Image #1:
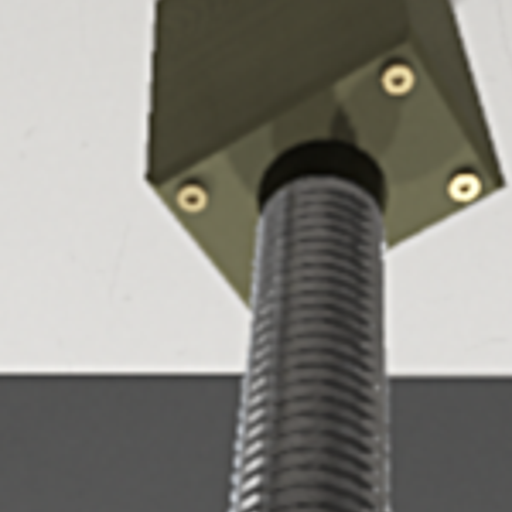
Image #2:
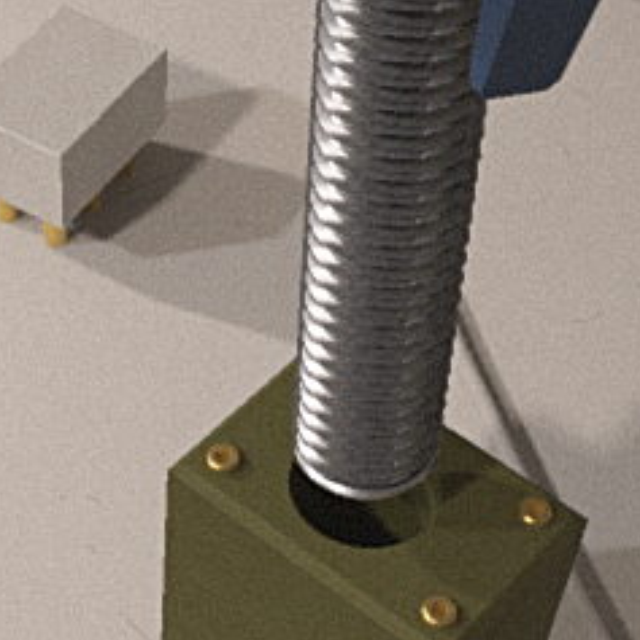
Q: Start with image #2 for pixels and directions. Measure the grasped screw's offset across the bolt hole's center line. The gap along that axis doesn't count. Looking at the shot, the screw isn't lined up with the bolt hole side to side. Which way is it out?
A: Left

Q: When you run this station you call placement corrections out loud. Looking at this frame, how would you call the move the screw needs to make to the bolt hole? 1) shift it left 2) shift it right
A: 2

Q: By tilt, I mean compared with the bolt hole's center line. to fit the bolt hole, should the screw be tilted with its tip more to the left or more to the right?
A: left

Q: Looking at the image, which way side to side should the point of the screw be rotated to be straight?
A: Left

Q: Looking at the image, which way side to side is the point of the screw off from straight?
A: Right

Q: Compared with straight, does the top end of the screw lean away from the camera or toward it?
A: away

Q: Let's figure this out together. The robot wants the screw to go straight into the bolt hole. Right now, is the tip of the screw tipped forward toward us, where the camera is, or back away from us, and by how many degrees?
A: Forward toward us, 4 degrees.

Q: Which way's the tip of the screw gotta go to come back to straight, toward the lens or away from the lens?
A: Away
